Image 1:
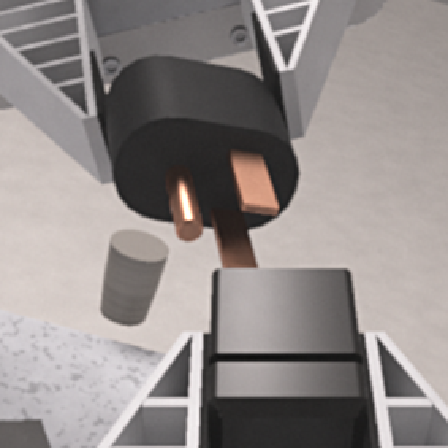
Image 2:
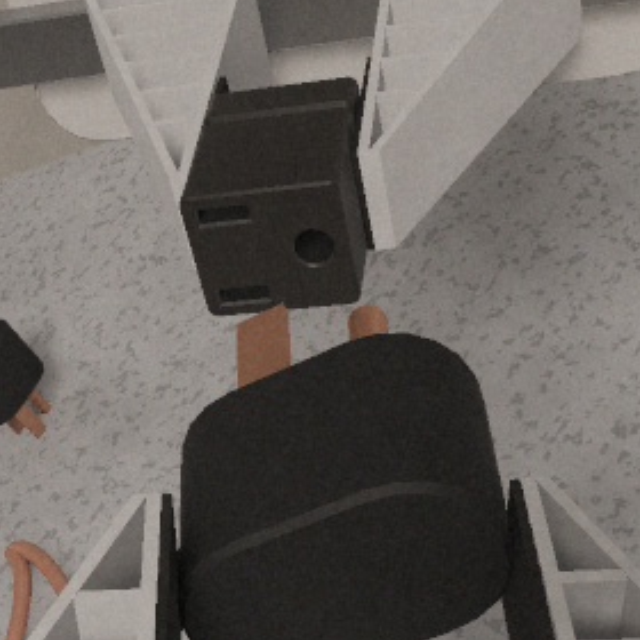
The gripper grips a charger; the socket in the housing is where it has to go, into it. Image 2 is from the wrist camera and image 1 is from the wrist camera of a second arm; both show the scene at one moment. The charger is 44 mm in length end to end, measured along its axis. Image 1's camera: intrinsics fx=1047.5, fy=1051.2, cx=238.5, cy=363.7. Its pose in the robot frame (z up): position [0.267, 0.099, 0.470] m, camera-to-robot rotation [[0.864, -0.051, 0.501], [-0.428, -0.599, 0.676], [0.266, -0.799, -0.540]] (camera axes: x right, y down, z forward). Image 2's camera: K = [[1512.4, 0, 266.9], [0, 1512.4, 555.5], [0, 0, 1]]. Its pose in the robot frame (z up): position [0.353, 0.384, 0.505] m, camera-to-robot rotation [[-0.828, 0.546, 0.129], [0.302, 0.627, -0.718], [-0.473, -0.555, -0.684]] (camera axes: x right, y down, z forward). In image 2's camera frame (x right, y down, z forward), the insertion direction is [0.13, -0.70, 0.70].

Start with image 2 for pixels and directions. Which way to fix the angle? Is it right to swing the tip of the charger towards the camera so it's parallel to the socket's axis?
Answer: yes
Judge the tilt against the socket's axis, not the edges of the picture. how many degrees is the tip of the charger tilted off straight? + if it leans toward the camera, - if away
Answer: -3°
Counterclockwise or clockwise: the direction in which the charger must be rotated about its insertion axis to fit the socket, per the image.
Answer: clockwise
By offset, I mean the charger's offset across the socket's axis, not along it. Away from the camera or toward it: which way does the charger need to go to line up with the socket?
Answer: away
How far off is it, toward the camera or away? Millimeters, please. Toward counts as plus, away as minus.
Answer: +4 mm
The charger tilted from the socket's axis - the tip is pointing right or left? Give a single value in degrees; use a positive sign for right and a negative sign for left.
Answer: -9
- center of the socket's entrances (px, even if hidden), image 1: [280, 314]
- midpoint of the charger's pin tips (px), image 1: [222, 236]
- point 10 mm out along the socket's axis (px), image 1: [278, 275]
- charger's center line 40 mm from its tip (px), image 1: [194, 121]
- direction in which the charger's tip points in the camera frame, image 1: [0.16, 0.67, -0.73]
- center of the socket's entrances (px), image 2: [270, 253]
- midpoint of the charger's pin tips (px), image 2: [323, 337]
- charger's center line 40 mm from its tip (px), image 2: [342, 564]
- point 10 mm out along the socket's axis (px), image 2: [260, 296]
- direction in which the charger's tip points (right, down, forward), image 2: [-0.02, -0.69, 0.72]
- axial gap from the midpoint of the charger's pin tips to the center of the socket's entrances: 21 mm
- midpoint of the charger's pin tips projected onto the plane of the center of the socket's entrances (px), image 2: [339, 244]
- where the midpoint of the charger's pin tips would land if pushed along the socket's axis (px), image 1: [221, 313]
